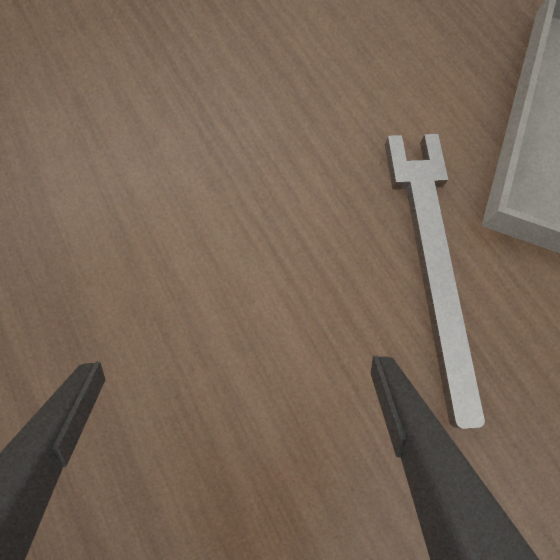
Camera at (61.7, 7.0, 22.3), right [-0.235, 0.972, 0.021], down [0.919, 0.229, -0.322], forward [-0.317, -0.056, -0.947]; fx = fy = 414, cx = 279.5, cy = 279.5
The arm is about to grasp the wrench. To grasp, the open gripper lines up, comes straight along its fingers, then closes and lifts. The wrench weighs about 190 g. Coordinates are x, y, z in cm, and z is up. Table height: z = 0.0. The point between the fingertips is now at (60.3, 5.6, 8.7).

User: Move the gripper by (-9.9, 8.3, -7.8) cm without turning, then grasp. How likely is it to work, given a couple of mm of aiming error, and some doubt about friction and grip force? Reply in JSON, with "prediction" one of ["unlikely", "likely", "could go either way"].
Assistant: {"prediction": "likely"}

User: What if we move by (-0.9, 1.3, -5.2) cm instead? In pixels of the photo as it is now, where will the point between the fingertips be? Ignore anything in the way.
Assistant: (281, 369)

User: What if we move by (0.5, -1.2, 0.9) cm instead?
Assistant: (193, 369)

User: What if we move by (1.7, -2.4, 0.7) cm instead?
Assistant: (142, 400)

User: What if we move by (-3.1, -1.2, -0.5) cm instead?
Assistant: (229, 276)
